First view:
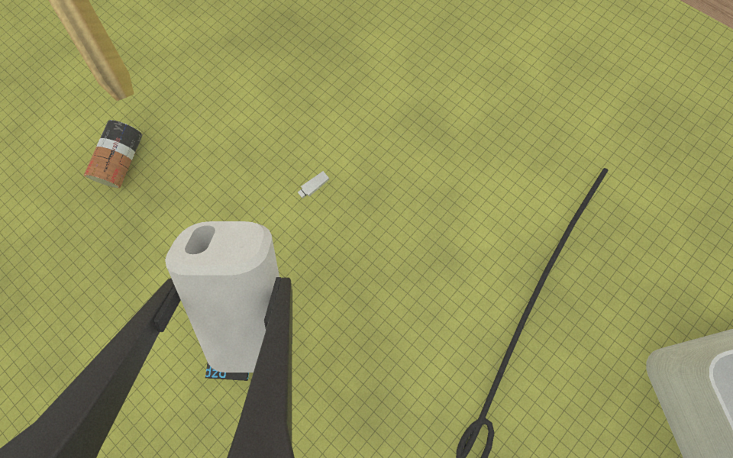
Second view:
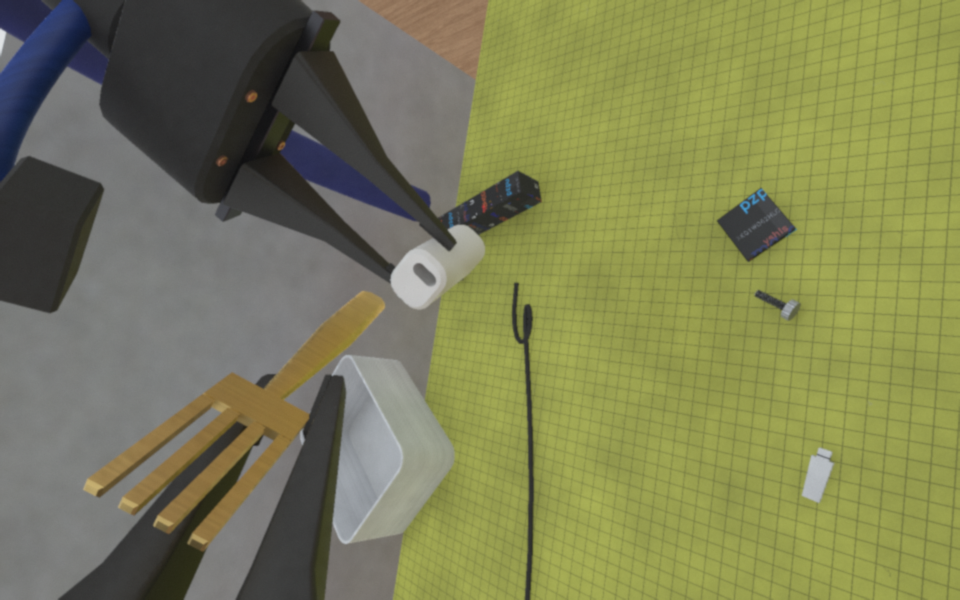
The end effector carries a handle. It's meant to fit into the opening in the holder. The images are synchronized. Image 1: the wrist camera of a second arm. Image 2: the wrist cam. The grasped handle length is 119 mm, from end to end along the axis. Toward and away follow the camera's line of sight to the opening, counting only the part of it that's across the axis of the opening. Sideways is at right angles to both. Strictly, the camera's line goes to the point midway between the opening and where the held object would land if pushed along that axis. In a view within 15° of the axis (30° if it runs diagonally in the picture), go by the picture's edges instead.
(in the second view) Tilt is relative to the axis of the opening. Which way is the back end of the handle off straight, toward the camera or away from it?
Toward the camera, by 18°.

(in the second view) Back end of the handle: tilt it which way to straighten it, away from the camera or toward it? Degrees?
Away from the camera, 18°

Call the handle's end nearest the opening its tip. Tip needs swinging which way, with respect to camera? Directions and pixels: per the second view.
Toward the camera.

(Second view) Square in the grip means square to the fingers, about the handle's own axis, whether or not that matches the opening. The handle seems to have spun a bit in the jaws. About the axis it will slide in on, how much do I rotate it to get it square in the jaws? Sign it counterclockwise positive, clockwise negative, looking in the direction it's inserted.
29°

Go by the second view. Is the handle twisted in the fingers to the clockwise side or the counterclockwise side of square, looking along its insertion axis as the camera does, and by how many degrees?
the clockwise side, 29 degrees

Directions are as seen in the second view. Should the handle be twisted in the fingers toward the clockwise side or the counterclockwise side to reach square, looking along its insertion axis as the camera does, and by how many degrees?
the counterclockwise side, 29 degrees

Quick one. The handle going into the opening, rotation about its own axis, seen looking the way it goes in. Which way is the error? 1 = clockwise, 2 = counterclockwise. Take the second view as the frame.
2

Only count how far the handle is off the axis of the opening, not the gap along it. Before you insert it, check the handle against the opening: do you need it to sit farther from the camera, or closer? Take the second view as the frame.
Farther

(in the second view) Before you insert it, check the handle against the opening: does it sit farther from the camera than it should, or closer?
Closer

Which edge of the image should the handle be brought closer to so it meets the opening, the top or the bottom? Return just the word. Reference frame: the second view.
bottom

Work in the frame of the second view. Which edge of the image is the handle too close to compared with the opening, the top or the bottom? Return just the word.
top
